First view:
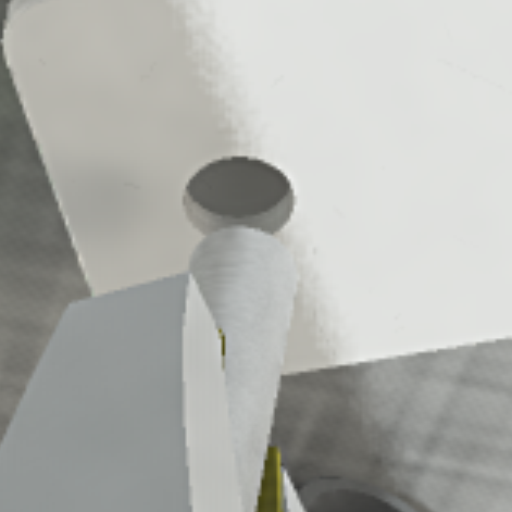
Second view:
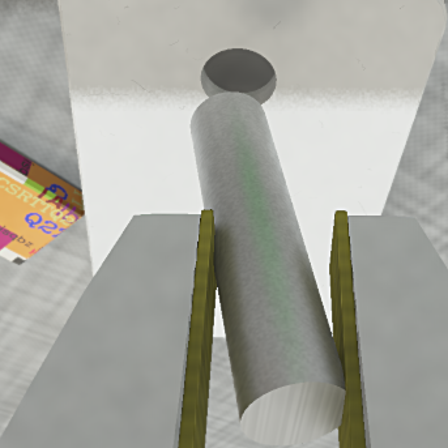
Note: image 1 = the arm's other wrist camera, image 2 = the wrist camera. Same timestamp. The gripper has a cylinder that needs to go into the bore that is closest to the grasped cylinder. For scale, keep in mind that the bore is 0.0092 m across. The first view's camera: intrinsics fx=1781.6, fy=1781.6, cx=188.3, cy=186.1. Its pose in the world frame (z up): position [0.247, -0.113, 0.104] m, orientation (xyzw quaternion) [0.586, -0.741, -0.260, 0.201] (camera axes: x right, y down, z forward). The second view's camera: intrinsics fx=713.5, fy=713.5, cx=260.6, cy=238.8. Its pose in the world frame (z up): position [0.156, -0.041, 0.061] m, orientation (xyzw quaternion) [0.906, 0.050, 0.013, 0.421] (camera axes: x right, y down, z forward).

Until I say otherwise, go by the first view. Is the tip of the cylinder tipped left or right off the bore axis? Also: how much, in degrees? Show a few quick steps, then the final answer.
Tip at [242, 274]
10 mm back along its center line: [226, 346]
If it were straight, that would be at [245, 362]
The difference has a component of 18.7 px left
At about 13.48 px/mm, that's 18.7 / 13.48 = 1.4 mm
Its rear end leans asin(1.4 / 10) = 8° that way, so its tip points right
So: 8° right

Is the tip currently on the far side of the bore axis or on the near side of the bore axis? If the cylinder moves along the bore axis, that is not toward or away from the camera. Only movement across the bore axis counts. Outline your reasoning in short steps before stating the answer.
The first view: tip at [242, 274], bore at [238, 201]
The second view: tip at [228, 124], bore at [238, 80]
Let g be the gap along the axis, d the offset away from the first view's camera, and s the offset to the right in the first view
s ≈ 0.2 mm
In the first view it looks 5.8 mm out along the axis: 0.63 g + 0.78 d = 5.8
In the second view it looks -0.8 mm across the axis (right is positive): -0.97 d - 0.22 s = -0.8
Solving: g = 8.2 mm, d = 0.8 mm
So: Far side

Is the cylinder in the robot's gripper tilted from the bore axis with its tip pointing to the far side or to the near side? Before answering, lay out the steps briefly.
Tip at [242, 274]
10 mm back along its center line: [226, 346]
If it were straight, that would be at [245, 362]
The difference has a component of 14.9 px to the near side
At about 9.77 px/mm, that's 14.9 / 9.77 = 1.5 mm
Its rear end leans asin(1.5 / 10) = 9° that way, so its tip points to the far side
So: Far side
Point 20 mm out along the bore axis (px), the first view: [242, 372]
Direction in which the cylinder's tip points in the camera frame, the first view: [0.15, -0.49, 0.86]
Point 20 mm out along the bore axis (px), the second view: [231, 201]
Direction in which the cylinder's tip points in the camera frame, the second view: [-0.17, -0.69, 0.70]
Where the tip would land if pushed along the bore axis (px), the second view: [231, 80]
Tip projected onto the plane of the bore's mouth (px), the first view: [241, 208]
